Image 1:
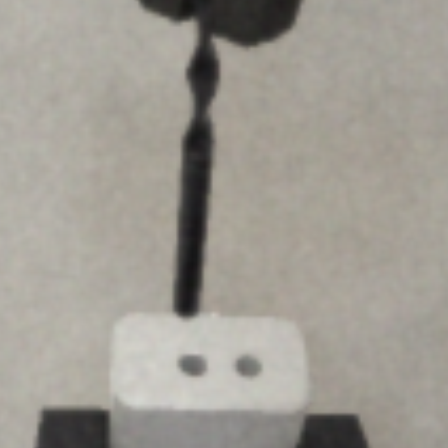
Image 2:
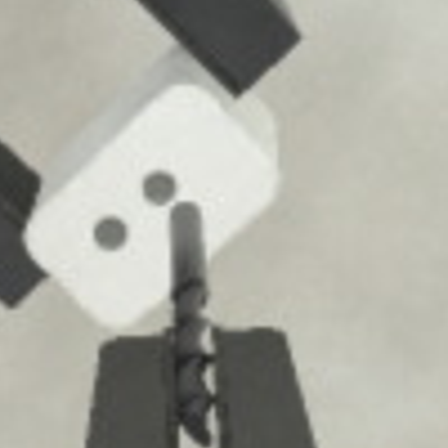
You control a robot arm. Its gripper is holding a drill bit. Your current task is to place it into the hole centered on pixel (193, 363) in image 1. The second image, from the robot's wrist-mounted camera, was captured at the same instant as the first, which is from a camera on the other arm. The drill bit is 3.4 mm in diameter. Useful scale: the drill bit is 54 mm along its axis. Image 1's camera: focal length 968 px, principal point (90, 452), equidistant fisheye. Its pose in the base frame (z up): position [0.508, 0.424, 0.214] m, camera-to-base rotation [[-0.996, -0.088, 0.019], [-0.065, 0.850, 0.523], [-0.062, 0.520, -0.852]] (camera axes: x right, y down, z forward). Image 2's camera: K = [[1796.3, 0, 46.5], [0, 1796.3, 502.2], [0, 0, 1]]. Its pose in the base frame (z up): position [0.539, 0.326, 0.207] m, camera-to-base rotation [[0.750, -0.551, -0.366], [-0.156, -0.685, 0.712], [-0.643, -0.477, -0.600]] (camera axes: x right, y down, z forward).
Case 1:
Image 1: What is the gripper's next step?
Tilt the drill bit's back end 2° right, pivoting on its leading end. Move the drill bit 1.9 mm right and 2.2 mm to the near side. Then slide it straight in.
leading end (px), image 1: (186, 311)
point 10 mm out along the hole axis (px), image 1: (202, 307)
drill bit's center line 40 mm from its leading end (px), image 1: (206, 14)
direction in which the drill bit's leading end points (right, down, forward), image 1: [0.02, 0.60, 0.80]
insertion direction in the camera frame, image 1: [-0.02, 0.58, 0.82]
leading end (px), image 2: (185, 216)
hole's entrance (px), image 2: (159, 189)
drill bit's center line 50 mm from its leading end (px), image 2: (196, 408)
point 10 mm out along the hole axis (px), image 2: (155, 217)
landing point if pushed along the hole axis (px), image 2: (187, 197)
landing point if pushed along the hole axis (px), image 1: (181, 347)
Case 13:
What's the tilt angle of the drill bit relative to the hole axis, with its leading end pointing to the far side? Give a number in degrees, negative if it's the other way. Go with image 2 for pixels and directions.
1
